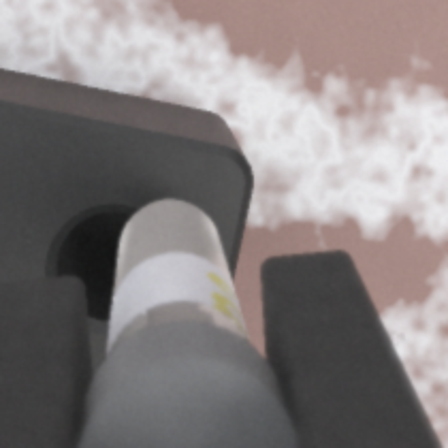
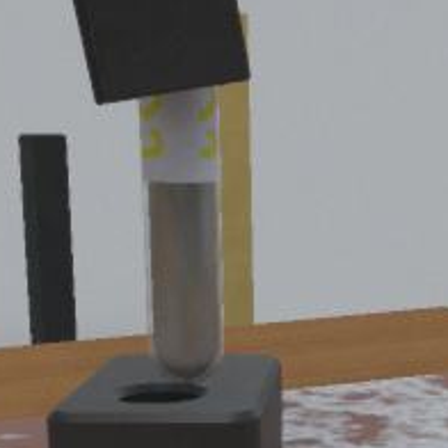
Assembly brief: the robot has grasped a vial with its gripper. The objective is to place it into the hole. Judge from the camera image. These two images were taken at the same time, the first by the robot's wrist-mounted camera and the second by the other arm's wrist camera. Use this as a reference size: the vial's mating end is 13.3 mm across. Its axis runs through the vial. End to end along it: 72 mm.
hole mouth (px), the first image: (111, 269)
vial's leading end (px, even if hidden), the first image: (168, 239)
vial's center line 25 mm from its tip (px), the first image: (173, 289)
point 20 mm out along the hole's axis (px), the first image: (104, 311)
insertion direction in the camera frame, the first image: [-0.08, -0.01, 1.00]
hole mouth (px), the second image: (159, 392)
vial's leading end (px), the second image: (187, 382)
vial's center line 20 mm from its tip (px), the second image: (184, 270)
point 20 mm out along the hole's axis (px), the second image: (155, 284)
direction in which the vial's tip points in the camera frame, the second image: [-0.01, 0.98, 0.21]
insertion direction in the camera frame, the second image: [-0.01, 0.98, 0.21]
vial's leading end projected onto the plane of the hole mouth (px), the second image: (188, 400)
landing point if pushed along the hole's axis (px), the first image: (168, 234)

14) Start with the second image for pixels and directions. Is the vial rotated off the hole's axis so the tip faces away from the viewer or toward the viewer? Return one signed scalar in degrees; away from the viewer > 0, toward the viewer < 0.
0

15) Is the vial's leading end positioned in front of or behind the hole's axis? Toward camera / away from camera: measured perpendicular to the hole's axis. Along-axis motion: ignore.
in front

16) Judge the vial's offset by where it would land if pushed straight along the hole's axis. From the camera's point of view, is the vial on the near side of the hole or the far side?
The near side.

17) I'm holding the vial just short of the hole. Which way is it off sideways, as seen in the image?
Right.

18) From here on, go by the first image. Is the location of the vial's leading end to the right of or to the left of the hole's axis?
right

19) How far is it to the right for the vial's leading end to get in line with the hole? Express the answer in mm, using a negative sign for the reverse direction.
-8.0
